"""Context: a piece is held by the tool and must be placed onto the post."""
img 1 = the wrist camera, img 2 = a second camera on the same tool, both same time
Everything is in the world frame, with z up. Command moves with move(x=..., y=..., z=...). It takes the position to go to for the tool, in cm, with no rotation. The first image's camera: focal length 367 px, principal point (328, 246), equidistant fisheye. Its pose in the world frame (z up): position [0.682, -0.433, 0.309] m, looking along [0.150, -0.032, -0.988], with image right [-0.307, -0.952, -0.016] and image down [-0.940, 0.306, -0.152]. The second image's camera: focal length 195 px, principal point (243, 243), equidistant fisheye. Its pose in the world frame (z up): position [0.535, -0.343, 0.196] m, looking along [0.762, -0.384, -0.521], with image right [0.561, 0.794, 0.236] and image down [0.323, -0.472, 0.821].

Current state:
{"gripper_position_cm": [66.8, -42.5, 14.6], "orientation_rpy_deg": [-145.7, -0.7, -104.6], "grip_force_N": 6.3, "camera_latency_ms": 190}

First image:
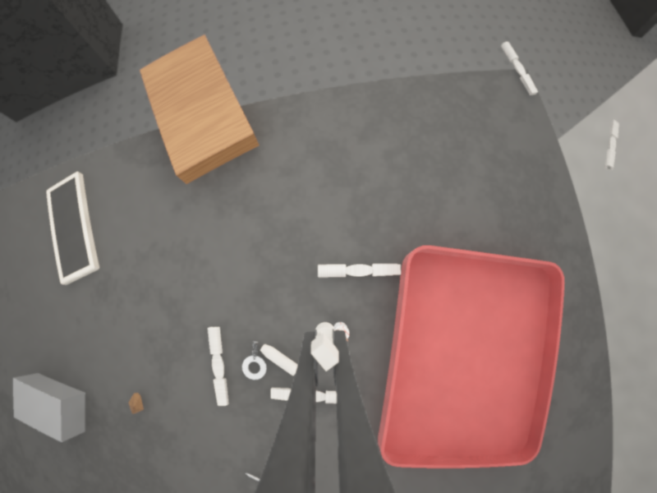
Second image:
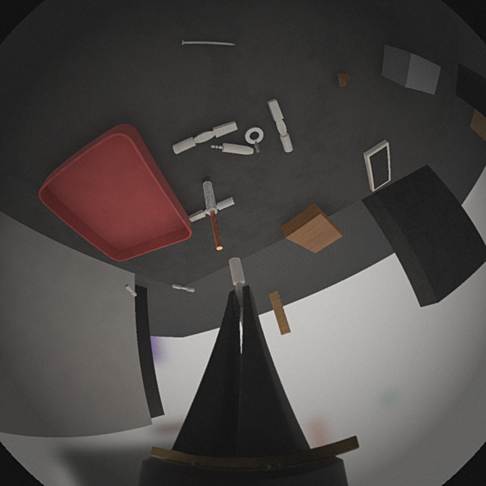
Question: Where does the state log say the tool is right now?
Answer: [66.8, -42.5, 14.6]
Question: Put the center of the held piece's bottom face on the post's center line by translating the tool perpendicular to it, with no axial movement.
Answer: move(x=65.9, y=-43.2, z=14.6)
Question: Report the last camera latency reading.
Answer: 190 ms
